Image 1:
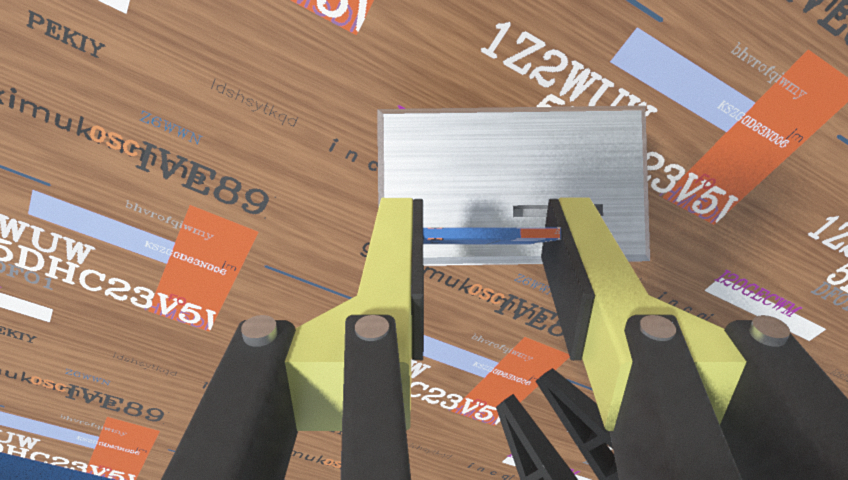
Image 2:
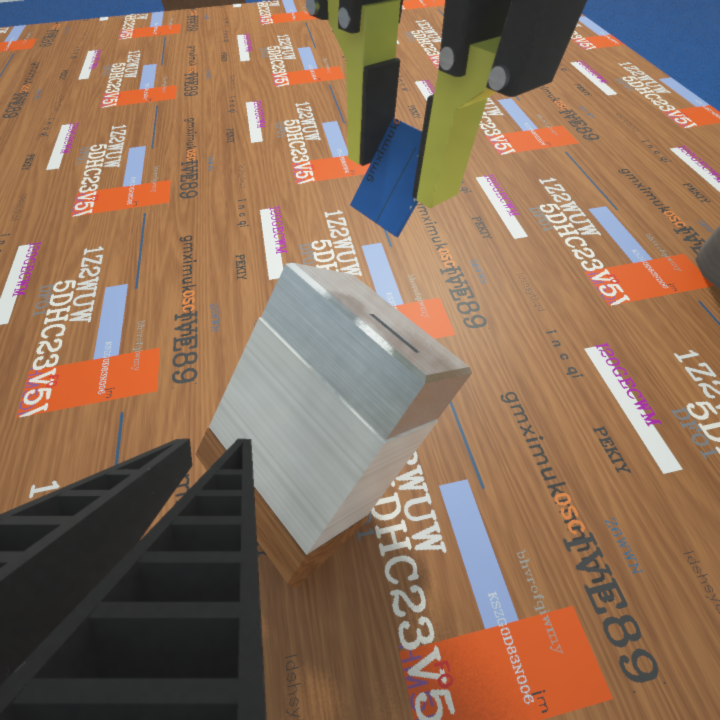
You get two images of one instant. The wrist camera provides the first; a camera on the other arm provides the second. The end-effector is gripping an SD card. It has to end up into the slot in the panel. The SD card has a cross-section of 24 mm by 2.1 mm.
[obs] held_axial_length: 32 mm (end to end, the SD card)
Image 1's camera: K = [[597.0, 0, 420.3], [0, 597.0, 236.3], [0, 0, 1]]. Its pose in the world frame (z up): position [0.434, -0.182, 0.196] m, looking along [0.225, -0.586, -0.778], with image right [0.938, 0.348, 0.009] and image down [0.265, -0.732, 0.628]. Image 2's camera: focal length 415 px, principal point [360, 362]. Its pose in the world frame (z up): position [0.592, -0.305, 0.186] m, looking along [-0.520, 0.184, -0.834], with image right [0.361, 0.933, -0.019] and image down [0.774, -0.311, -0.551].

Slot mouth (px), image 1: [558, 210]
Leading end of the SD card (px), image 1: [475, 240]
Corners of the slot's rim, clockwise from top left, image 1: [512, 205], [603, 204], [603, 216], [512, 217]
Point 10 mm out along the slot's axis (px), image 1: [566, 207]
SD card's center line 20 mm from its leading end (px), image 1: [485, 236]
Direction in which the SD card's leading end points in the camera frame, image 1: [0.00, 0.04, 1.00]
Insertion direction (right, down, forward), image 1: [0.00, 0.04, 1.00]
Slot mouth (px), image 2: [393, 332]
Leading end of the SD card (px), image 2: [373, 221]
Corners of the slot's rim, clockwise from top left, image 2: [368, 313], [373, 313], [420, 352], [415, 352]
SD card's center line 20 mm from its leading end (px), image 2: [401, 166]
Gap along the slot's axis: 30 mm
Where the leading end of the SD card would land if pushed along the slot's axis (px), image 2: [334, 293]
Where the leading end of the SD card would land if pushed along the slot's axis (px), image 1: [465, 244]
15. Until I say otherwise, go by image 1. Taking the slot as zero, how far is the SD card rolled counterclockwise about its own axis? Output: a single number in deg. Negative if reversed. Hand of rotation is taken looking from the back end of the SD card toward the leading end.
-1
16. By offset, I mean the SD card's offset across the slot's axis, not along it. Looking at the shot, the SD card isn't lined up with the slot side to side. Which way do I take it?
Right
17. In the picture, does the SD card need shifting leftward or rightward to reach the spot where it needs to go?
It needs shifting rightward.
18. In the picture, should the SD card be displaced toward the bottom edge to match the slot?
No
